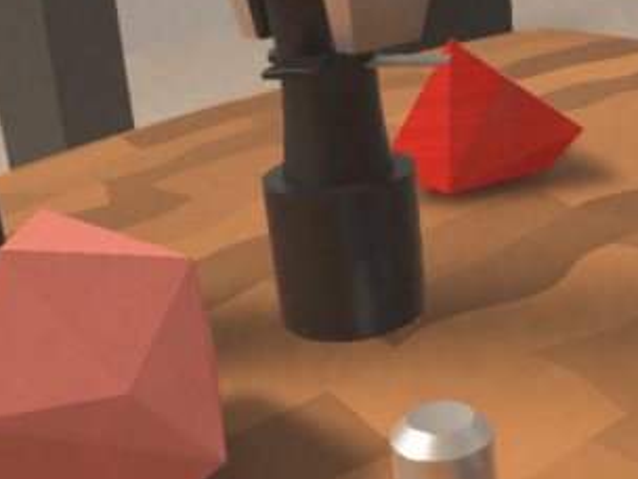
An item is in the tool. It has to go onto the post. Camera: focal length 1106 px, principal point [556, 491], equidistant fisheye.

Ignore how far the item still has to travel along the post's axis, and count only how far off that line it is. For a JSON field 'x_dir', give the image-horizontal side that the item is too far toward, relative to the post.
left
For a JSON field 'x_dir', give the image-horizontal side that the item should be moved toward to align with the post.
right
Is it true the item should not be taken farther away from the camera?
Yes
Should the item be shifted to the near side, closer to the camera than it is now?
Yes
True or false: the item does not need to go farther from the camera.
True
